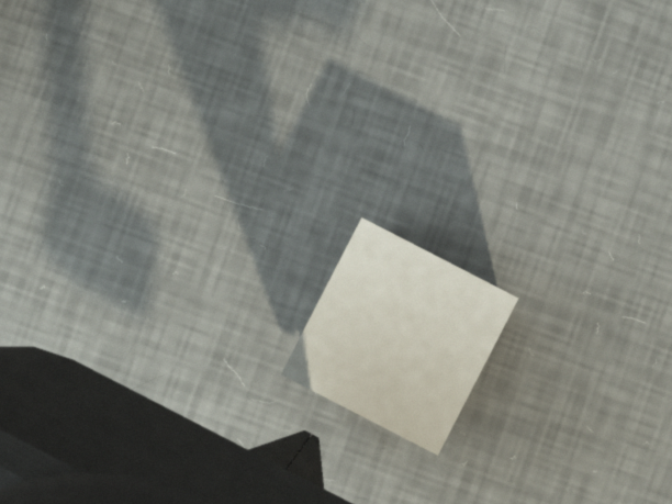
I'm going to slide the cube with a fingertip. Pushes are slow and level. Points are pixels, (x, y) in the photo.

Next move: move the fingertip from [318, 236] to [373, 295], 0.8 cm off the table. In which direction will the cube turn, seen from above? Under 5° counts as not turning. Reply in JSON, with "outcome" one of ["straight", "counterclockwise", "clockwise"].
{"outcome": "straight"}
